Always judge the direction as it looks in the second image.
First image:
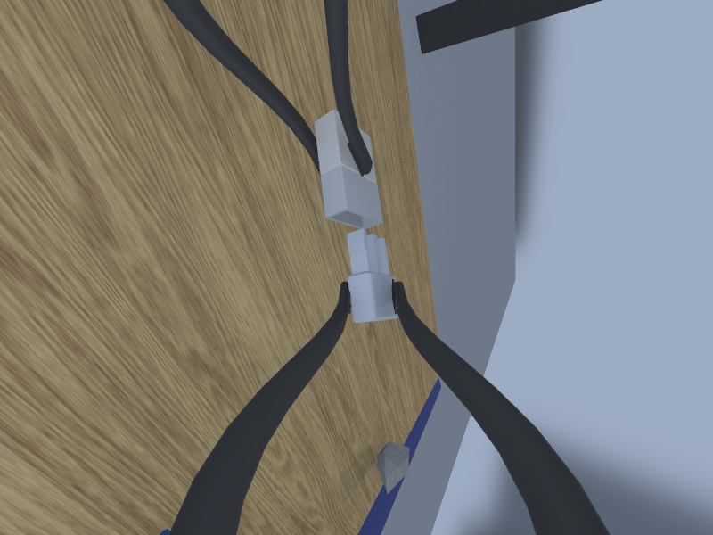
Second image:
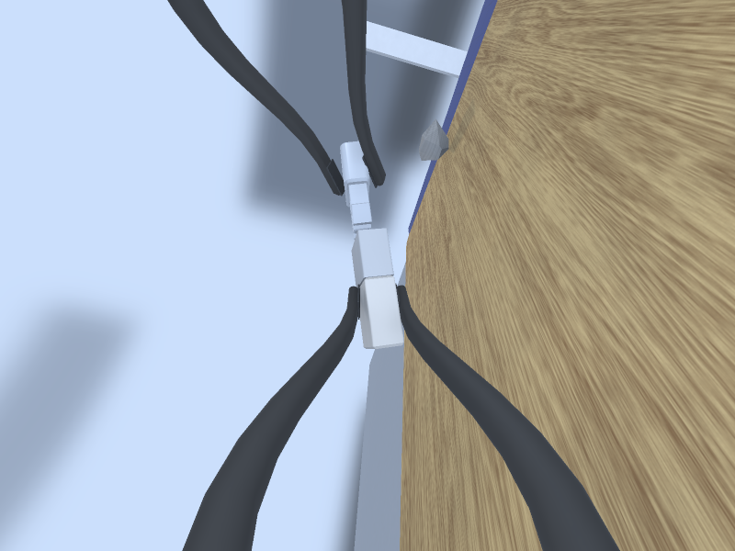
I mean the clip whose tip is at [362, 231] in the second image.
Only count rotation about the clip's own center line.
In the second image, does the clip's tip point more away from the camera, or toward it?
Toward
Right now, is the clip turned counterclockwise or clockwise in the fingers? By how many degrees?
Clockwise, 29°
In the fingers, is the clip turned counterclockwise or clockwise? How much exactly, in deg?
Clockwise, 29°
